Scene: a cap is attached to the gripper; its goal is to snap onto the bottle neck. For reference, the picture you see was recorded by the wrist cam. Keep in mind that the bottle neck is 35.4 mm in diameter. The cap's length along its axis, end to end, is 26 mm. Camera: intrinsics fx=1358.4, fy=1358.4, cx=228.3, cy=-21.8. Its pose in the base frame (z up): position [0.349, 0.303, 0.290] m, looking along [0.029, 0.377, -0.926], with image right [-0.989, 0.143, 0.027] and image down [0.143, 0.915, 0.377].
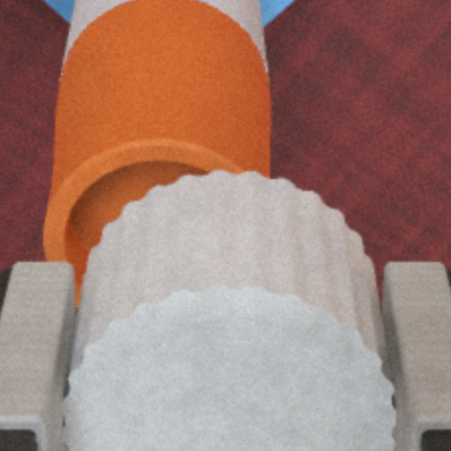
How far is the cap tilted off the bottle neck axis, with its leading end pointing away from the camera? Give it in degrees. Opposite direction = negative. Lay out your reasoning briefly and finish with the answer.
If it were straight, the cap would be seen about 35° from end-on
It's seen about 35° from end-on
Its tail end leans 35 - 35 = 0°
Final answer: 0

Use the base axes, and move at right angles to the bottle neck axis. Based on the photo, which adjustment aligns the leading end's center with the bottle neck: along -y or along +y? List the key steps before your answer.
Move right ≈ -10.2 mm, along [-0.99, 0.15, 0.00]
Move farther from the camera ≈ 3.3 mm, along [0.15, 0.99, 0.00]
y: -10.2 × 0.15 + 3.3 × 0.99 = 1.7 mm
Final answer: +y

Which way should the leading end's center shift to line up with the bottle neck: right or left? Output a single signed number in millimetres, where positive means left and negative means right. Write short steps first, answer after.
Leading end at (229, 298), bottle neck at (159, 243)
Gap along the axis ≈ 18.9 mm
Pushed straight on, it lands at (225, 224)
Its miss has a component of 66.9 px right
Scale that way ≈ 6.58 px/mm
Offset = 66.9 / 6.58 = 10.2 mm
Final answer: 10.2

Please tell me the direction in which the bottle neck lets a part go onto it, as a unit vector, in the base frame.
[0.00, 0.00, -1.00]

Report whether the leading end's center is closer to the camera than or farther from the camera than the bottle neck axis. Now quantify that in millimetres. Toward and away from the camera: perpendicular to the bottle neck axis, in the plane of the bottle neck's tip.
closer, 3.3 mm

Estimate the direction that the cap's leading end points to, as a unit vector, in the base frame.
[-0.03, 0.00, -1.00]

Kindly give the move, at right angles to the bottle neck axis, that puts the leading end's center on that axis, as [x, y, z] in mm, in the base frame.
[10.5, 1.7, 0.0]

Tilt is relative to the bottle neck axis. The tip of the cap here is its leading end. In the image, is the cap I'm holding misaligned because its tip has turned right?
Yes

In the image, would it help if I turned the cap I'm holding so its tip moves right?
No

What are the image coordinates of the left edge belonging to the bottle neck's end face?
(47, 244)

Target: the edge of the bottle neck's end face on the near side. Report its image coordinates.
(157, 145)

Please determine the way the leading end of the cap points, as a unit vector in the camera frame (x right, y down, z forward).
[0.00, -0.38, 0.93]

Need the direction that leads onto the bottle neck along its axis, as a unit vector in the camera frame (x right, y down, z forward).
[-0.03, -0.38, 0.93]
